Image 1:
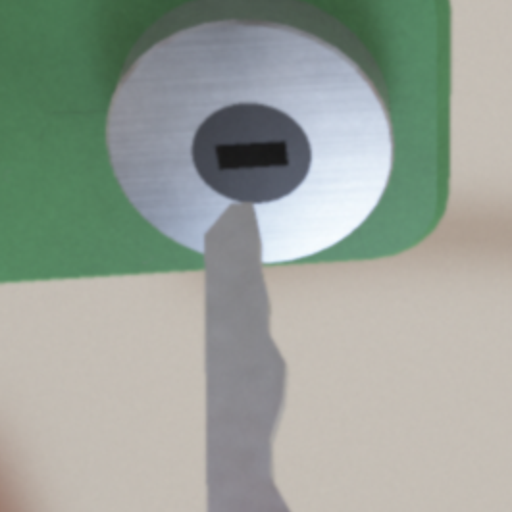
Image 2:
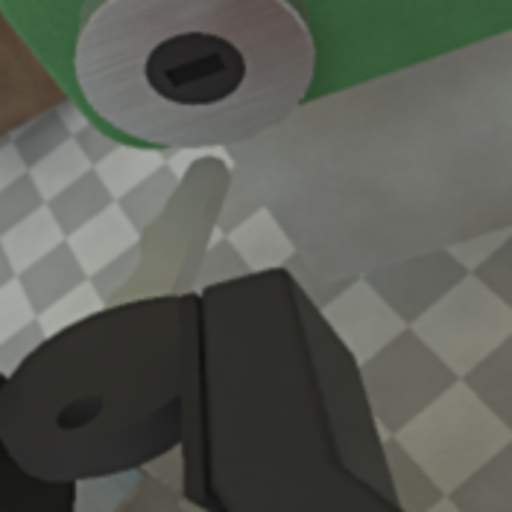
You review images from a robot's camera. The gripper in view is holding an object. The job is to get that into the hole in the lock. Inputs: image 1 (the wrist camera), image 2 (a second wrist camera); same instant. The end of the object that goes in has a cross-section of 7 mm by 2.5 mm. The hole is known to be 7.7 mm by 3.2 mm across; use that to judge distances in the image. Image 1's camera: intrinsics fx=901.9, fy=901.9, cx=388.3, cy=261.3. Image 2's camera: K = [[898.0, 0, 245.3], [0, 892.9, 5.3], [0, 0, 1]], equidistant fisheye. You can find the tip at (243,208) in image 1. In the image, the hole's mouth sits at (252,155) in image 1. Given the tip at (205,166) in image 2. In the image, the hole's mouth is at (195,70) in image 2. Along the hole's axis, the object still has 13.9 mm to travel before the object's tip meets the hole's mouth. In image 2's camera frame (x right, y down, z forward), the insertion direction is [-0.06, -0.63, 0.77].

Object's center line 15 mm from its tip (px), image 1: (247,360)
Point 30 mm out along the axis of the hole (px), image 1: (231,352)
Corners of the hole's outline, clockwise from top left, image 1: (214,144), (285,140), (288,165), (219,169)
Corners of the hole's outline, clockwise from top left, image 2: (163,71), (217,52), (227,68), (174,87)
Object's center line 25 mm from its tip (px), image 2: (157,277)
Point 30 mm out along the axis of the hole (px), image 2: (200,263)
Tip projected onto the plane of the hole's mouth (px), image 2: (202,85)
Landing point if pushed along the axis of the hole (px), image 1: (251,131)

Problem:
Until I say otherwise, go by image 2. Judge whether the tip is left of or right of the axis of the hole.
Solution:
Right

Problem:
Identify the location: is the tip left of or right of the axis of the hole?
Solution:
Right

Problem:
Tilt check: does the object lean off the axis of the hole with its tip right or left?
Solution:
Right

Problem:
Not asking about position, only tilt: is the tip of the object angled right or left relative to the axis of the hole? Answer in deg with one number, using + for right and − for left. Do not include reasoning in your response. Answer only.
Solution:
+12

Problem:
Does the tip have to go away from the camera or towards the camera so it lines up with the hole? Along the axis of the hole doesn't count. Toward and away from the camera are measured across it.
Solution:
Towards

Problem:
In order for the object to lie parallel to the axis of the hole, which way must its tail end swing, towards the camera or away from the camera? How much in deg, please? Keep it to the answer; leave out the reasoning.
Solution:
Away, 24 deg
